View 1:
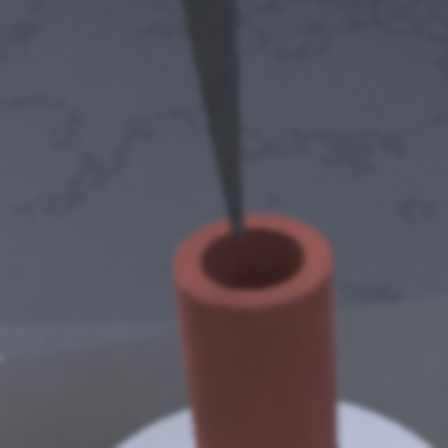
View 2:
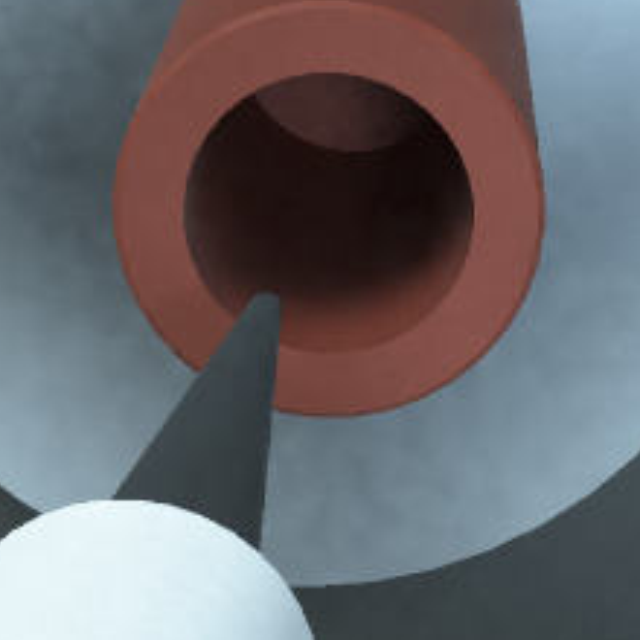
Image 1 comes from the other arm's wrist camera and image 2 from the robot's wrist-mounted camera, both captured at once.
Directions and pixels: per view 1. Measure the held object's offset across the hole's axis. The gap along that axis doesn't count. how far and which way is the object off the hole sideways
1.8 mm left
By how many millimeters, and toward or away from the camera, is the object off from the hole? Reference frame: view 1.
4.1 mm toward the camera.
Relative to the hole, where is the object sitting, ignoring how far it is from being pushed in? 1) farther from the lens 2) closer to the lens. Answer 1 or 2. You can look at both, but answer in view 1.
2
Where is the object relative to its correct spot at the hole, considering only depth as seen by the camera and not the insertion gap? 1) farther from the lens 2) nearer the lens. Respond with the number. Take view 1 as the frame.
2
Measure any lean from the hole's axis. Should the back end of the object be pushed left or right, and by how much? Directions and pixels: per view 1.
Right, 3°
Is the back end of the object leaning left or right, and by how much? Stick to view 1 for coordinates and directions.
Left, 3°
